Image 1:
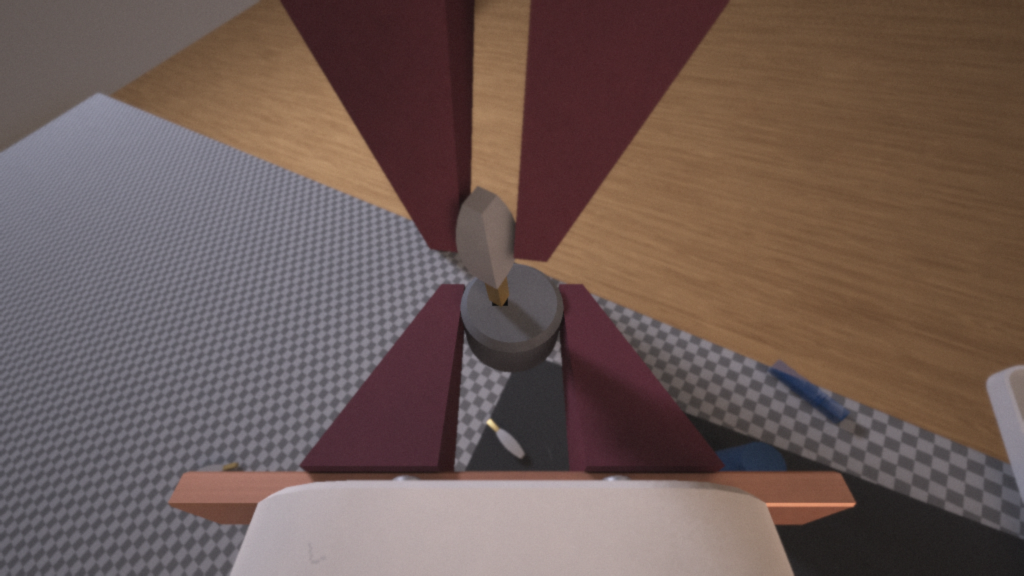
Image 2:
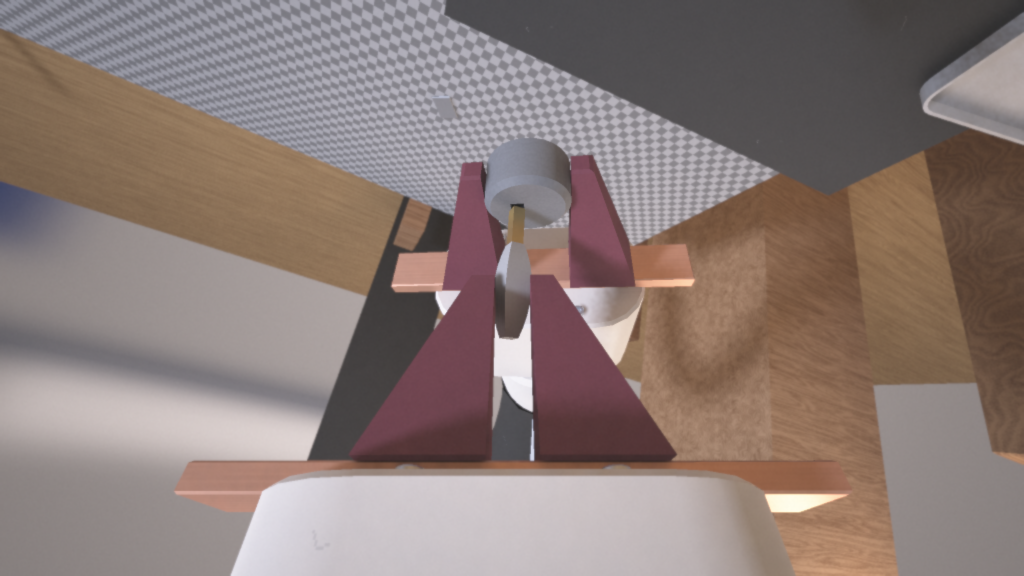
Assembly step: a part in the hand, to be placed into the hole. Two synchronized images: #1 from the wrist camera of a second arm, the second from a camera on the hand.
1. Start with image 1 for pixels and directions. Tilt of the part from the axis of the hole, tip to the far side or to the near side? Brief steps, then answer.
Tip at [499, 298]
30 mm back along its center line: [487, 237]
If it were straight, that would be at [495, 222]
The difference has a component of 14.0 px to the near side
At about 3.76 px/mm, that's 14.0 / 3.76 = 3.7 mm
Its rear end leans asin(3.7 / 30) = 7° that way, so its tip points to the far side
=> Far side
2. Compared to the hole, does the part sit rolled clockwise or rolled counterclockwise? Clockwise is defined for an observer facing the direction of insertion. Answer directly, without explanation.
Clockwise
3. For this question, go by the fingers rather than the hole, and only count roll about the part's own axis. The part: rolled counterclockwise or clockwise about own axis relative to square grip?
Clockwise
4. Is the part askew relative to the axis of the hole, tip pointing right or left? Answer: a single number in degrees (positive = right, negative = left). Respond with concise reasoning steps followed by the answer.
Tip at [499, 298]
30 mm back along its center line: [487, 237]
If it were straight, that would be at [495, 222]
The difference has a component of 8.8 px left
At about 4.98 px/mm, that's 8.8 / 4.98 = 1.8 mm
Its rear end leans asin(1.8 / 30) = 3° that way, so its tip points right
=> 3
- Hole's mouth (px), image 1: [500, 299]
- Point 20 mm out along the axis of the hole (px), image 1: [497, 253]
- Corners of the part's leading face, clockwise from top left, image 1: [497, 291], [507, 296], [501, 306], [491, 300]
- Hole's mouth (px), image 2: [517, 207]
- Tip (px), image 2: [517, 208]
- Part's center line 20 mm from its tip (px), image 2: [513, 267]
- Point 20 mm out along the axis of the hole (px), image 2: [516, 263]
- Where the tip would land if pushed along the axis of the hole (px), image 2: [517, 207]
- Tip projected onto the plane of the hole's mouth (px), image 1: [499, 299]
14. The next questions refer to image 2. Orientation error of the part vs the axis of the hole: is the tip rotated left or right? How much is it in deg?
2 degrees right
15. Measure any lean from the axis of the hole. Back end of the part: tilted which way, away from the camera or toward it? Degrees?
Away from the camera, 8°
